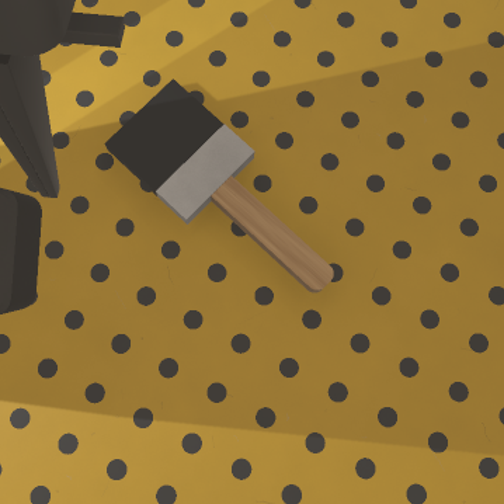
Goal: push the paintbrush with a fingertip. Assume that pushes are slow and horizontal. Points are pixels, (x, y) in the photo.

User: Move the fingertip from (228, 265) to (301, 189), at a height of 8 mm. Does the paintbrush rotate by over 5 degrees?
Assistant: Yes.
